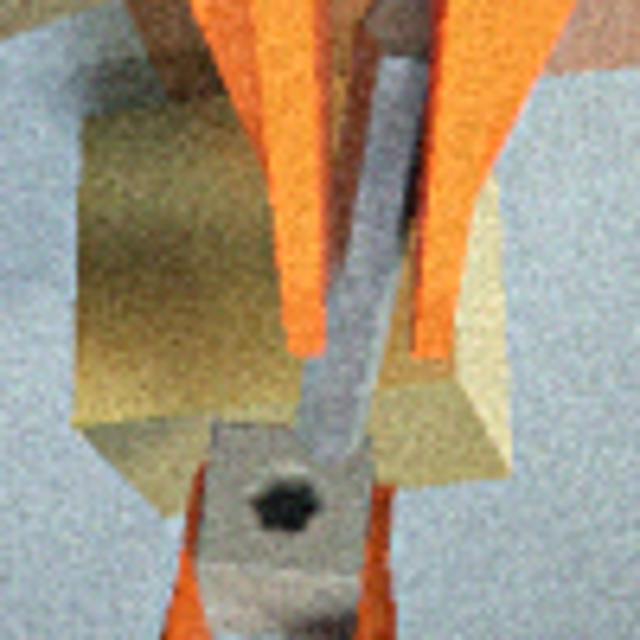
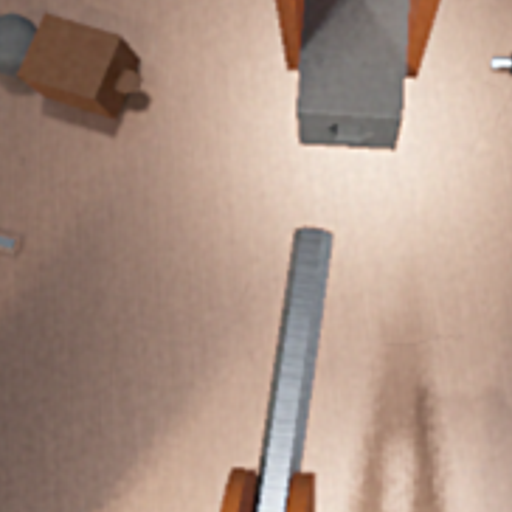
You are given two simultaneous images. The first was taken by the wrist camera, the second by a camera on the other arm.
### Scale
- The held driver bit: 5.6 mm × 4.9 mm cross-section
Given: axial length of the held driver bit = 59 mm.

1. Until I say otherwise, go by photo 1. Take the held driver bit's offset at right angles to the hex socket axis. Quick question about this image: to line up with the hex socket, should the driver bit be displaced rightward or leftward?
It should be displaced leftward.
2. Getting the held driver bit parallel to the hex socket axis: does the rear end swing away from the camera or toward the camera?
toward
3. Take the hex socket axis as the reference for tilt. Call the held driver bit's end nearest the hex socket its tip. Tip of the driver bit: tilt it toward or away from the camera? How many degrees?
Away, 3.2°
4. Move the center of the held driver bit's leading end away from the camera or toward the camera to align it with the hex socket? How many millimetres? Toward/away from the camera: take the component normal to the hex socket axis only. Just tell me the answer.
toward, 0.6 mm
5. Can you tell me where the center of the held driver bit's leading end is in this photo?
x=328, y=437
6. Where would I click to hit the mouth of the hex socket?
x=285, y=499
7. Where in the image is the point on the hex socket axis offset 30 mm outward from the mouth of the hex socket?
x=275, y=376
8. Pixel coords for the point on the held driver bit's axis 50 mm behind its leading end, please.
x=390, y=114
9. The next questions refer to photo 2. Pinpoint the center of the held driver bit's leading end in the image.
x=314, y=229
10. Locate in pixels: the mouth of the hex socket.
x=348, y=132
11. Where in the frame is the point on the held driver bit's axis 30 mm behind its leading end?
x=281, y=458
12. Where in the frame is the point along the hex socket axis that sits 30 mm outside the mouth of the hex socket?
x=334, y=349
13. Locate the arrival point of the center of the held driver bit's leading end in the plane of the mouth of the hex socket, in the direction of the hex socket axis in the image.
x=321, y=134
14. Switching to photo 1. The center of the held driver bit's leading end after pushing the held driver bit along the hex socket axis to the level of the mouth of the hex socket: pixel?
x=329, y=490
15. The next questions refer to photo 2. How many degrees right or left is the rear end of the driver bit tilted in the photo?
4.1° left.
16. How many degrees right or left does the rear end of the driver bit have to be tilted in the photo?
4.1° right.
